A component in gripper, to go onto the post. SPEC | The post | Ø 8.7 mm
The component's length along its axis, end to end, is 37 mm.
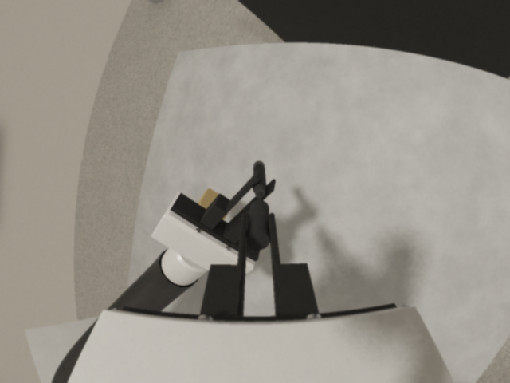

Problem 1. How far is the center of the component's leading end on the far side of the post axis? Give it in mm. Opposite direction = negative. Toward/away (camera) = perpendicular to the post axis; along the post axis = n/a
-0.4
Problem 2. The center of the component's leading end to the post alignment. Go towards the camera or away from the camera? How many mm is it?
away, 0.4 mm
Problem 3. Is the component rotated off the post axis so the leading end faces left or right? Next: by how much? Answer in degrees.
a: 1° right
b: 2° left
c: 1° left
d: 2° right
d
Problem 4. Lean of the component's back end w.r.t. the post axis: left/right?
left
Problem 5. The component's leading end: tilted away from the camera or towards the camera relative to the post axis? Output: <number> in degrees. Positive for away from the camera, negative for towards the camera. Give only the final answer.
0
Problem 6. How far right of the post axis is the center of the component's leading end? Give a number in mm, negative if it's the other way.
-0.4
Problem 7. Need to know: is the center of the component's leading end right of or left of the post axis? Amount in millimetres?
left, 0.4 mm
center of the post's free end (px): [260, 197]
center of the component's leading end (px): [259, 208]
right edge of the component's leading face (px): [269, 208]
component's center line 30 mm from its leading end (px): [258, 233]
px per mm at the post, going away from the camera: 1.2
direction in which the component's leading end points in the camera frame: [0.04, -0.42, 0.91]
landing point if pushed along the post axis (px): [259, 196]
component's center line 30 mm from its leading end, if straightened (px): [260, 233]
